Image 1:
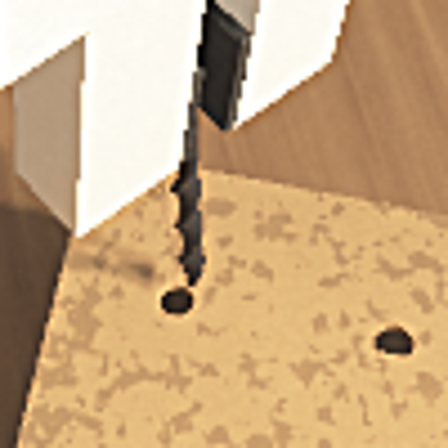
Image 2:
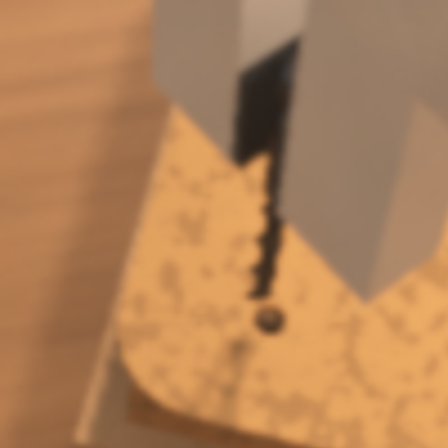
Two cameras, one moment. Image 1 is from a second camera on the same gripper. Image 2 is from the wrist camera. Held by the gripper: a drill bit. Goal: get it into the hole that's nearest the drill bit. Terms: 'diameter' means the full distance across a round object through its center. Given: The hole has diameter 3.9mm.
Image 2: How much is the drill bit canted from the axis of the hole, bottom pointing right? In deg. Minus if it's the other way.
0.9

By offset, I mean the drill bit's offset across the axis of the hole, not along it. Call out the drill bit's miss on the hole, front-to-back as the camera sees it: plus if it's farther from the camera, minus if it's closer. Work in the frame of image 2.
+1.3 mm

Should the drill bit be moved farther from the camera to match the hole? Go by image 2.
No

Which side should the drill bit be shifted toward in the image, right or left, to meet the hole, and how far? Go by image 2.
Right, 2.1 mm

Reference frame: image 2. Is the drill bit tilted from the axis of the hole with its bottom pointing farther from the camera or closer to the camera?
farther
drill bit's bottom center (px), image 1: (191, 274)
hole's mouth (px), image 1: (176, 299)
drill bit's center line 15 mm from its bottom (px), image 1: (187, 215)
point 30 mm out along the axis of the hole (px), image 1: (182, 185)
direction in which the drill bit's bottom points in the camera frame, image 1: [0.11, 0.49, 0.86]
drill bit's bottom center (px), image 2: (258, 295)
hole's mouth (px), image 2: (269, 320)
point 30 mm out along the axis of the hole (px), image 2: (299, 207)
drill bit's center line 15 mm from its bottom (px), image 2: (267, 247)
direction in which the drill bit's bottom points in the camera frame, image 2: [0.00, 0.40, 0.91]
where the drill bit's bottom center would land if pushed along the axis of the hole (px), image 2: (255, 307)
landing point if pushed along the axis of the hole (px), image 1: (190, 286)

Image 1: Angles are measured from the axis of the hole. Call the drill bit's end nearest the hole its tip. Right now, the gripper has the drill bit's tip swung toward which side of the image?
Right

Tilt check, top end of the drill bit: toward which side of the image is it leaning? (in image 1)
Left
